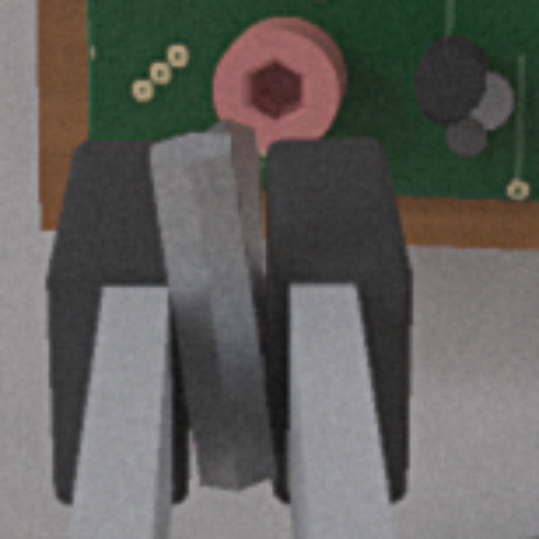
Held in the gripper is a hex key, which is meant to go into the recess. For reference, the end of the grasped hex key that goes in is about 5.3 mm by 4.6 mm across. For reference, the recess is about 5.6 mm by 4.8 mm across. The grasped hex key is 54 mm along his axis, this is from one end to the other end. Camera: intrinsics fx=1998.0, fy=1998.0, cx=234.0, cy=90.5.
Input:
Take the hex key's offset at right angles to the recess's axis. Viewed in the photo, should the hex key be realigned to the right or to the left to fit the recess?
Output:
Right

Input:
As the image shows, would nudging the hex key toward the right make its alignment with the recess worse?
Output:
No

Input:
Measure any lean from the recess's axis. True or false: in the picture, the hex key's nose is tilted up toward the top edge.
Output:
True

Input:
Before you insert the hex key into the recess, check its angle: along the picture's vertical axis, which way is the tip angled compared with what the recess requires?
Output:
Up

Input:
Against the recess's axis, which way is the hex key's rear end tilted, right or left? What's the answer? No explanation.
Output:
Right

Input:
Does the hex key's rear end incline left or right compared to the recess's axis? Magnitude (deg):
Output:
8° right

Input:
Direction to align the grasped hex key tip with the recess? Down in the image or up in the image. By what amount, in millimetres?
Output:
2.2 mm up

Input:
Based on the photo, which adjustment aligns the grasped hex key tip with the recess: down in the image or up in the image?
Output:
Up

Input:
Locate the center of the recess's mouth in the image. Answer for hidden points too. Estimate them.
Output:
(275, 92)

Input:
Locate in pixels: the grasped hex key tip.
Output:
(230, 145)

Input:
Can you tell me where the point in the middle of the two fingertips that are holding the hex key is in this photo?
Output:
(229, 246)

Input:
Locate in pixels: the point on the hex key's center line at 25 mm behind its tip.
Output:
(231, 260)

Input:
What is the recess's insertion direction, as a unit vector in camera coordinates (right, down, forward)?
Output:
[0.14, -0.19, 0.97]

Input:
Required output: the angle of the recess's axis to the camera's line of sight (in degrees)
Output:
13

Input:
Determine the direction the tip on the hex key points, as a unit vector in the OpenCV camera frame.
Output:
[0.00, -0.30, 0.95]

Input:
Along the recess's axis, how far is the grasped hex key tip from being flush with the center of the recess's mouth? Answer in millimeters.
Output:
Unclear from nearly end-on: about 10 to 29 mm. A look from the side would settle it.

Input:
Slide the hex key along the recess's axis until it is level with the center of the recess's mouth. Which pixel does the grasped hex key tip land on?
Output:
(250, 115)
